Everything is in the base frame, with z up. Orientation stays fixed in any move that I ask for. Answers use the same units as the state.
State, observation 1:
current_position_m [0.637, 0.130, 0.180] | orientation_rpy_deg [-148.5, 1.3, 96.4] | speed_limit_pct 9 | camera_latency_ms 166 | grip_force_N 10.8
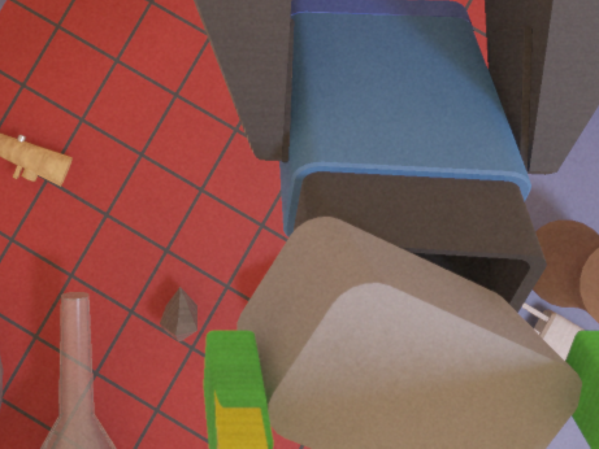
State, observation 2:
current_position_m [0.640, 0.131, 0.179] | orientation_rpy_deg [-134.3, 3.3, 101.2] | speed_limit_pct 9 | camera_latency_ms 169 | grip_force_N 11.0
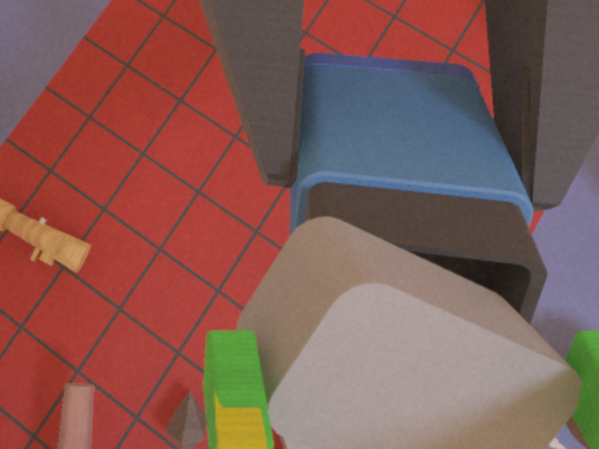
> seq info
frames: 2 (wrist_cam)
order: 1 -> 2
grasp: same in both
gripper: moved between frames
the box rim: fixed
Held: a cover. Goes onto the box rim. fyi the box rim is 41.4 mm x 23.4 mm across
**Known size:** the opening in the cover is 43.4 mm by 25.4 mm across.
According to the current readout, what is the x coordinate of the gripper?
0.640 m
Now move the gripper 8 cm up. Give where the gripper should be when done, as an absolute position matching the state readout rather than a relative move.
[0.640, 0.131, 0.259]
